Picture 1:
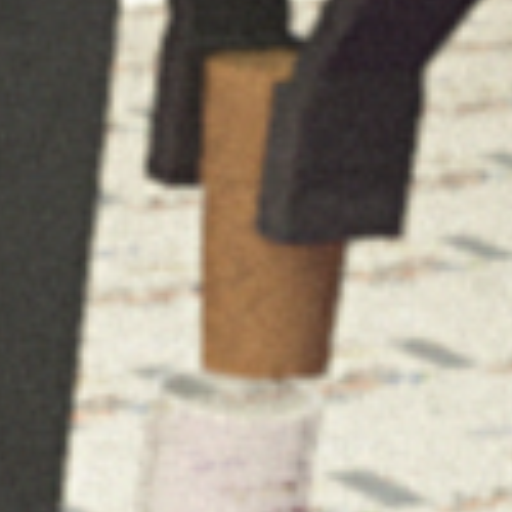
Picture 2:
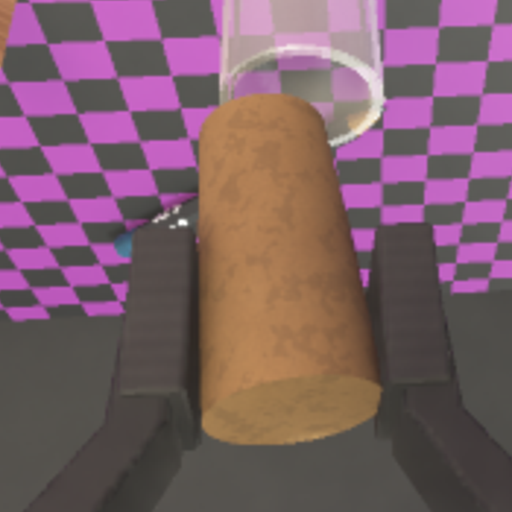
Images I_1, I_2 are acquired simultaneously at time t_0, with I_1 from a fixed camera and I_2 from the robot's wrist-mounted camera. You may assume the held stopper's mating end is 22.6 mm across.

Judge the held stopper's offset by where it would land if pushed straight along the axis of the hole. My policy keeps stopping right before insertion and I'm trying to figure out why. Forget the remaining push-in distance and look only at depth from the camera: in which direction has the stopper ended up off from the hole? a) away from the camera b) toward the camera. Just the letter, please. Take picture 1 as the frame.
b

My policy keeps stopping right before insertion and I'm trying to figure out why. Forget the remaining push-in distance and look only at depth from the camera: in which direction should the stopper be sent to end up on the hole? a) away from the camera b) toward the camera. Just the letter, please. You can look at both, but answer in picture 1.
a

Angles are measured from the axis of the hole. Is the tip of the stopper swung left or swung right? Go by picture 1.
It's swung right.

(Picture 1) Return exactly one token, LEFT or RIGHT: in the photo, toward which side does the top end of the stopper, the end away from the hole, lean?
LEFT

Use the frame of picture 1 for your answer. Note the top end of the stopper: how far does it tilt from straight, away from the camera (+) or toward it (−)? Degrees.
5°

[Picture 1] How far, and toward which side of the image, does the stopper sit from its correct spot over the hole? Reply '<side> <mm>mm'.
right 4mm
